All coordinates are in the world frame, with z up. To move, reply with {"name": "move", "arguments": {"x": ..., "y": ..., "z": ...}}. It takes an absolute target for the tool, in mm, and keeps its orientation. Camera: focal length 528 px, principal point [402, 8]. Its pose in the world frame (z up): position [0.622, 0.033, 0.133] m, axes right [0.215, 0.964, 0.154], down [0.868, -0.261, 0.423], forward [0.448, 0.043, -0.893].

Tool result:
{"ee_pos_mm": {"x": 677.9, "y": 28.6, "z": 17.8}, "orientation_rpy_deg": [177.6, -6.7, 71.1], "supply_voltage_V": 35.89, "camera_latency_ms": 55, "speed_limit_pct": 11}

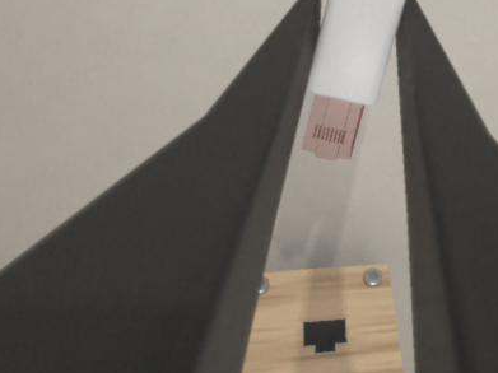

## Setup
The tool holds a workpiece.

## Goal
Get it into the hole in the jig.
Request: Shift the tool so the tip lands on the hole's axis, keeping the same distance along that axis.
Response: {"name": "move", "arguments": {"x": 678.5, "y": 30.4, "z": 17.8}}

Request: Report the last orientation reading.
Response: [177.6, -6.7, 71.1]
